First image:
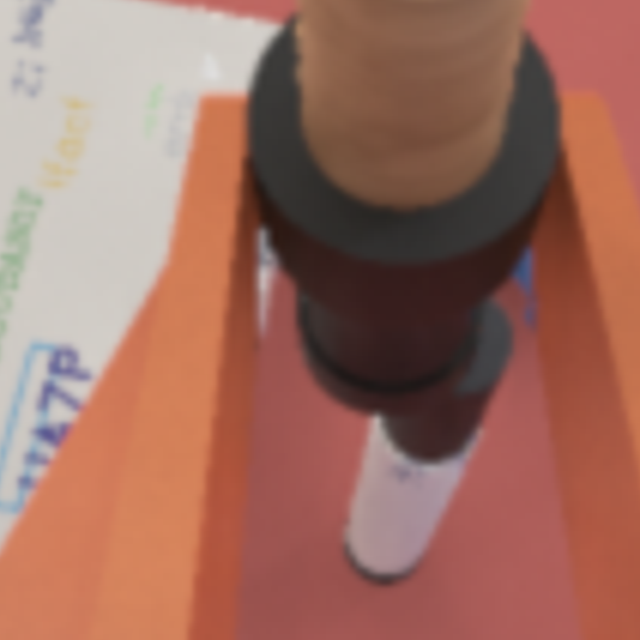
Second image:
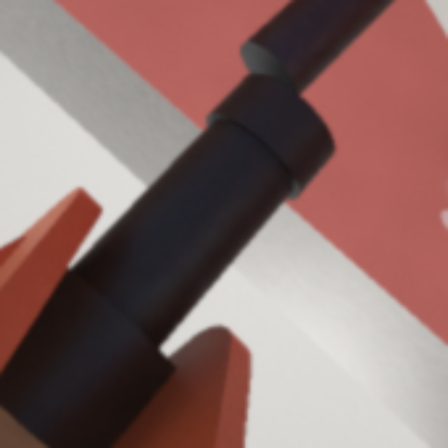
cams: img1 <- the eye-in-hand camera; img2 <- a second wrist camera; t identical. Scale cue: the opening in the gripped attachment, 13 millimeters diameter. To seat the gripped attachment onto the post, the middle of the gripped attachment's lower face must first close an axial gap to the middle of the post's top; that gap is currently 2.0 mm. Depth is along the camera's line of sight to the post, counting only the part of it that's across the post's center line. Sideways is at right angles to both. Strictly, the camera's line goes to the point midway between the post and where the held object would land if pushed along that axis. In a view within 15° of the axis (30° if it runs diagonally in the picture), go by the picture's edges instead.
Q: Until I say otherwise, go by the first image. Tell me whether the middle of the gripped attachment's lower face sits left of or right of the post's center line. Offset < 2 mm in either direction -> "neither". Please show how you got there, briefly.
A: Leading end at x=388, y=330, post at x=456, y=337
Gap along the axis ≈ 2.0 mm
Pushed straight on, it lands at x=386, y=335
Its miss has a component of 67.5 px left
Scale that way ≈ 9.59 px/mm
Offset = 67.5 / 9.59 = 7.0 mm
=> left
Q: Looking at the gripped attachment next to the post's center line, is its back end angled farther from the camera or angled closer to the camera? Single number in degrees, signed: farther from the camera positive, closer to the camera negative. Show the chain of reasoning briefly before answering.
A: Leading end at x=388, y=330
50 mm back along its center line: x=402, y=133
If it were straight, that would be at x=431, y=132
The difference has a component of 8.7 px closer to the camera
At about 12.01 px/mm, that's 8.7 / 12.01 = 0.7 mm
Its back end leans asin(0.7 / 50) = 1° that way, so its leading end points farther from the camera
=> -1
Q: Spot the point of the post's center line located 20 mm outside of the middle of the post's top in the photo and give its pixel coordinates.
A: x=478, y=274
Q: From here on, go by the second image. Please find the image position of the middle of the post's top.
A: x=268, y=72
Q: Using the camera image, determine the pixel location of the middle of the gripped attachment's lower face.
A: x=289, y=115
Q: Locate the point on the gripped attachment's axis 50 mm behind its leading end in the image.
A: x=45, y=385
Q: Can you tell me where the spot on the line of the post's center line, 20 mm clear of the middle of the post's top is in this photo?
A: x=175, y=159
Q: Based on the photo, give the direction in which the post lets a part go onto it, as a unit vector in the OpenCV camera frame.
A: [0.64, -0.64, 0.43]
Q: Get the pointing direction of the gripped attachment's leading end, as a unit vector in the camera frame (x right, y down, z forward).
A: [0.61, -0.67, 0.43]
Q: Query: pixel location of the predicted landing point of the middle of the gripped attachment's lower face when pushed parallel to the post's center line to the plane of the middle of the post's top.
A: x=297, y=107
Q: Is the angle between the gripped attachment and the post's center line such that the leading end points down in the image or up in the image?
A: up
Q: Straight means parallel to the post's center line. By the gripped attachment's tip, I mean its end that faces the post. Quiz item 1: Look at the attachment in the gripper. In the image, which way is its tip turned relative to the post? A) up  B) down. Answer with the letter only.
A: A
